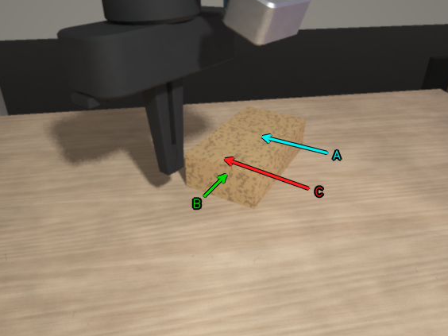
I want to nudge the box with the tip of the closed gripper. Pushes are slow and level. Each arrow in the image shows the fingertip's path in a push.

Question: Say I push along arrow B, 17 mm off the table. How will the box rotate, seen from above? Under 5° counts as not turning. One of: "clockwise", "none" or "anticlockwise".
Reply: none
